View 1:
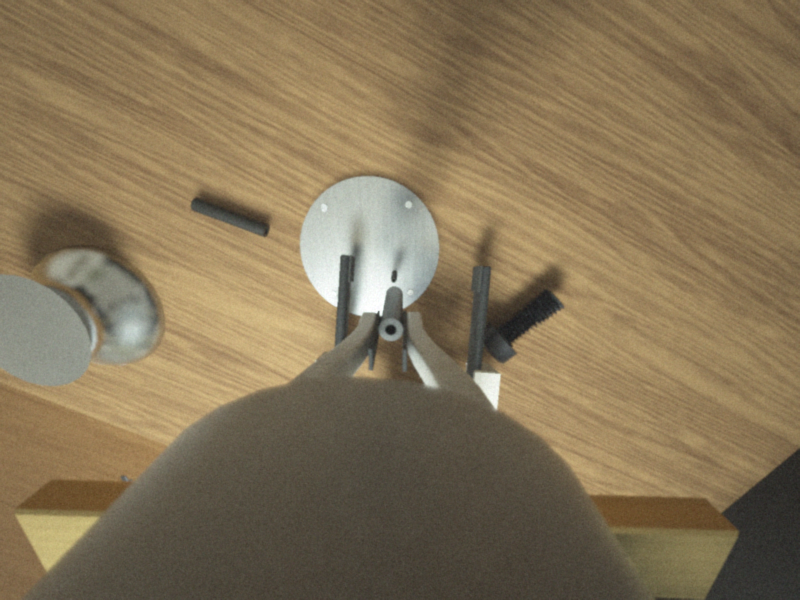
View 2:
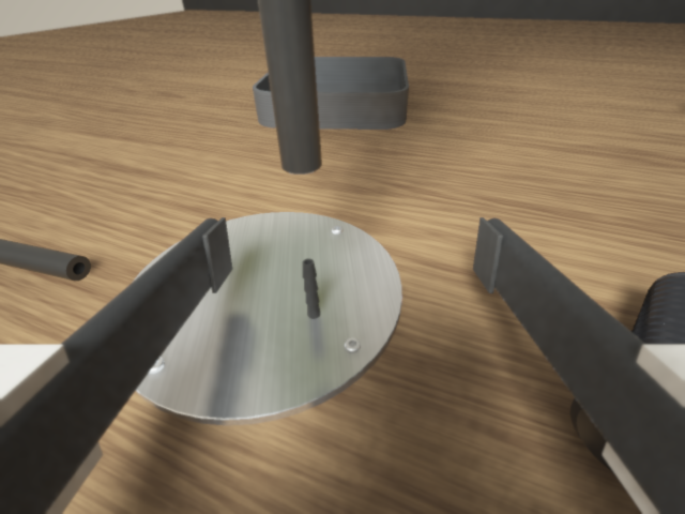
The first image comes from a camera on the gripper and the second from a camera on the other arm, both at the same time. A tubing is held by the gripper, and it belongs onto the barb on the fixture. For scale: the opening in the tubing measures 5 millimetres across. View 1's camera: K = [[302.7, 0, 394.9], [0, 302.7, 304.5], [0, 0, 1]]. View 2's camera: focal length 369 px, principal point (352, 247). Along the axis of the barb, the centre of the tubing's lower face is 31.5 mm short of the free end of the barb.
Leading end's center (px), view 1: (394, 294)
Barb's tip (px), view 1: (393, 280)
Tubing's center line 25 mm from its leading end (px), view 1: (392, 308)
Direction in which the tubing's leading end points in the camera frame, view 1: [0.02, -0.32, 0.95]
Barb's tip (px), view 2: (308, 262)
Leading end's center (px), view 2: (301, 166)
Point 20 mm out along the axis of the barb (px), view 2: (301, 205)
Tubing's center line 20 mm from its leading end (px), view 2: (292, 80)
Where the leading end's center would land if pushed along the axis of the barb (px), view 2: (312, 262)
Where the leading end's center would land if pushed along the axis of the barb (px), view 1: (395, 280)
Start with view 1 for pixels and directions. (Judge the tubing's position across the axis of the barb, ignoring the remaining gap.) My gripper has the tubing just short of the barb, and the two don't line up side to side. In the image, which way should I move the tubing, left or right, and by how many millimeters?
Left, 1.3 mm
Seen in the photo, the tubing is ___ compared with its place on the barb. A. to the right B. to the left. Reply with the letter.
A
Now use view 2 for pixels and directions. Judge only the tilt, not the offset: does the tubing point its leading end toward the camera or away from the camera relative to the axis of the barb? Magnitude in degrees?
0 degrees
